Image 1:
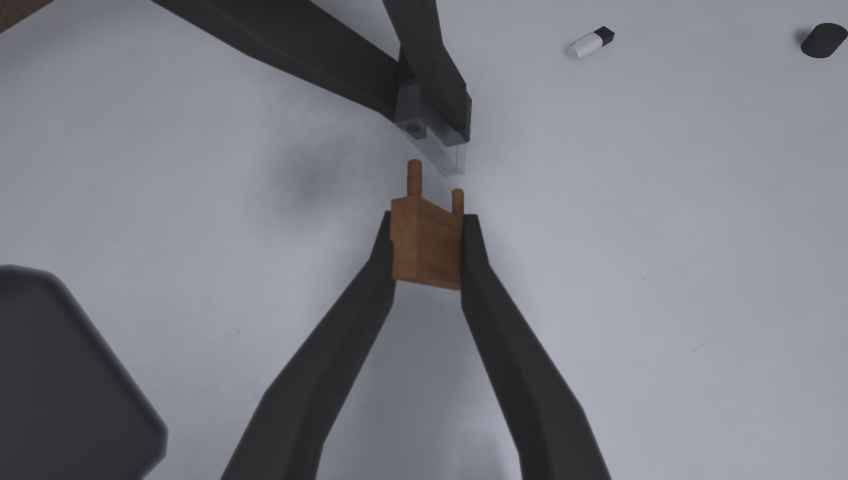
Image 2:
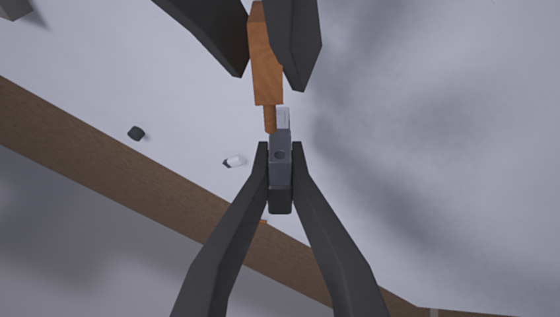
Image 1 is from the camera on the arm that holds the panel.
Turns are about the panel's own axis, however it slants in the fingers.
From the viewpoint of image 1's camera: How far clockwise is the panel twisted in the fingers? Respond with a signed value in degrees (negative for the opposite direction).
-31
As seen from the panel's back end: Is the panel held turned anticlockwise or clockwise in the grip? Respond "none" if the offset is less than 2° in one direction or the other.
anticlockwise
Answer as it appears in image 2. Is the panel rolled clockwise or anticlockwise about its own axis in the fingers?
anticlockwise
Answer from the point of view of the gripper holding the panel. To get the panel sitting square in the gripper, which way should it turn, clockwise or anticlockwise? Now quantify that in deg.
31° clockwise
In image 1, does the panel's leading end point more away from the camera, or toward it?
away
